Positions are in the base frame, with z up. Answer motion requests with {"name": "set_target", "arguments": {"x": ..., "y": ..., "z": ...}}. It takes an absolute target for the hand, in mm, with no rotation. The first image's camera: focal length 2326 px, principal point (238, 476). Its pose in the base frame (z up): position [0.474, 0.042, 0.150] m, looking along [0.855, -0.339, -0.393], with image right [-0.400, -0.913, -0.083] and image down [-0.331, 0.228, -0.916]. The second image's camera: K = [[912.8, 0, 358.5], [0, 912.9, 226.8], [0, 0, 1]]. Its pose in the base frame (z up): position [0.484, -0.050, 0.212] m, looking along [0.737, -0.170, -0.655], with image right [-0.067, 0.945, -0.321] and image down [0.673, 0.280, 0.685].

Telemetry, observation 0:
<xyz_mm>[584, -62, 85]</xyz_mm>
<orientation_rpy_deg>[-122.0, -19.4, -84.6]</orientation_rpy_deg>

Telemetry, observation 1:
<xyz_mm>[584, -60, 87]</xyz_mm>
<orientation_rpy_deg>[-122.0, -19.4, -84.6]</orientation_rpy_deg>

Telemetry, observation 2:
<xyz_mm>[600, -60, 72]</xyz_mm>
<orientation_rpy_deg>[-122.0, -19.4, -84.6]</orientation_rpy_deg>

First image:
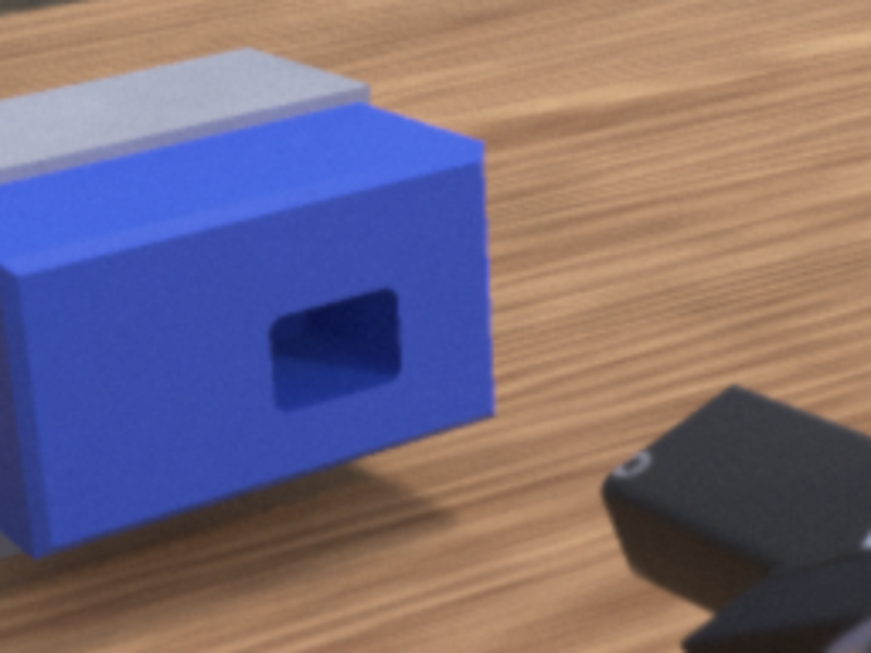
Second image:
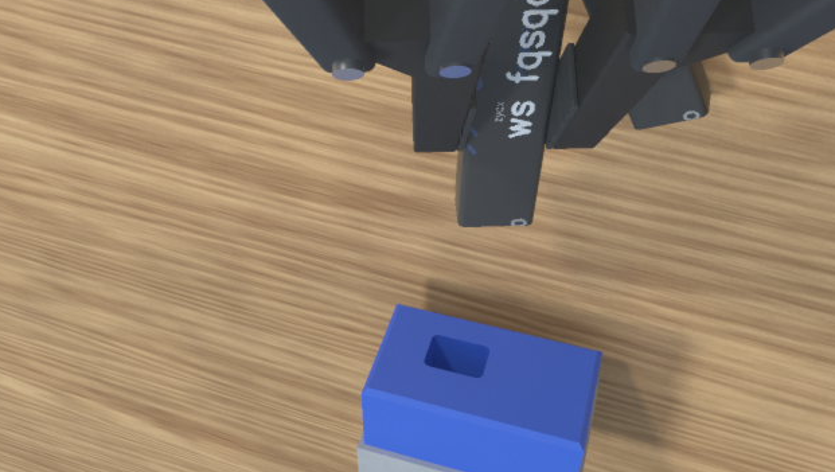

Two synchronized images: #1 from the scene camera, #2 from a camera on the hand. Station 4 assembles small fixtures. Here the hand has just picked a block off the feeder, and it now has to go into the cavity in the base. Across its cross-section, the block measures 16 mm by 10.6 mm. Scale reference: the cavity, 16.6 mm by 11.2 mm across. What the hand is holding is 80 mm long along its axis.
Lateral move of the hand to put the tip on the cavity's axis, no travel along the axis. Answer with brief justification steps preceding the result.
Now at [600, -60, 72]
Move by [1, -8, -9]
x: 600 + 1 = 601
y: -60 - 8 = -68
z: 72 - 9 = 63
So: {"name": "set_target", "arguments": {"x": 601, "y": -68, "z": 63}}
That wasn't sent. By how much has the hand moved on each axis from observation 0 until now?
[16, 2, -13]
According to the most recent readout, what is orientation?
[-122.0, -19.4, -84.6]
